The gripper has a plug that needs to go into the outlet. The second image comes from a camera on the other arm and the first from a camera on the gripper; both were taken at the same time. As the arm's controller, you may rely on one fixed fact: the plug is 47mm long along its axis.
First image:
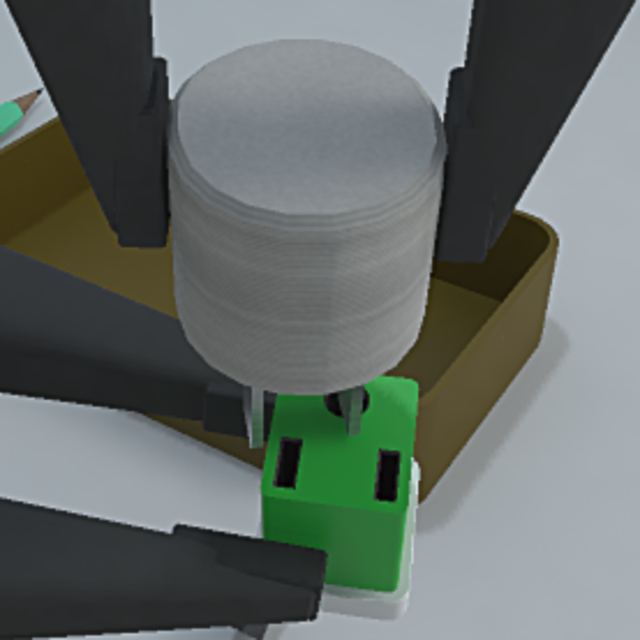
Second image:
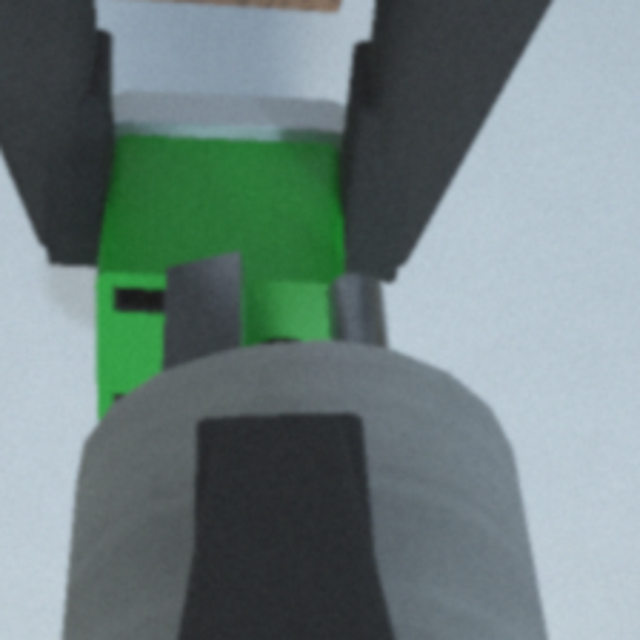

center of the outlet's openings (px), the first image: (341, 435)
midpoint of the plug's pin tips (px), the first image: (293, 393)
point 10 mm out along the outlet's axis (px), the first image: (344, 389)
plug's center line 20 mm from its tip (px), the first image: (298, 291)
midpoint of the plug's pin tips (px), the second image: (285, 304)
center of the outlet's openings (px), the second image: (216, 359)
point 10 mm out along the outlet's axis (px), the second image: (211, 444)
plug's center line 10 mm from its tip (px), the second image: (289, 391)
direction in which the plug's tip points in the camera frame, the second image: [0.06, -0.64, 0.77]
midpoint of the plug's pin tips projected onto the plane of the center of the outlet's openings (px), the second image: (285, 301)
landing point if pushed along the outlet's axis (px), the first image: (293, 394)
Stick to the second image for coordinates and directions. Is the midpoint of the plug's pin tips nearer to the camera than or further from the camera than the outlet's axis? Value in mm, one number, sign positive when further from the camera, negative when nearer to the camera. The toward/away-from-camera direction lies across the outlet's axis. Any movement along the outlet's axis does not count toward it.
-6.9
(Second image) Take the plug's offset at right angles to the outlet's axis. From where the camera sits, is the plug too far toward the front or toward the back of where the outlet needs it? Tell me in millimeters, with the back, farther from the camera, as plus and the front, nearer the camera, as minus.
-6.9 mm
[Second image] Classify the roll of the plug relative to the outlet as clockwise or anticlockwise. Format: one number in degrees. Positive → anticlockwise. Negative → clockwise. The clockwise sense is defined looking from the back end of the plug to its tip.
+18
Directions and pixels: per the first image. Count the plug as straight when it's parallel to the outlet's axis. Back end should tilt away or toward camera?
toward
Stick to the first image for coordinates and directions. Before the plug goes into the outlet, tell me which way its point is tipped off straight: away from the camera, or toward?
Toward
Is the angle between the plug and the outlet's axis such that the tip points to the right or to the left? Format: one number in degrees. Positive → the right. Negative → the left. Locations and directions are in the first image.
-1
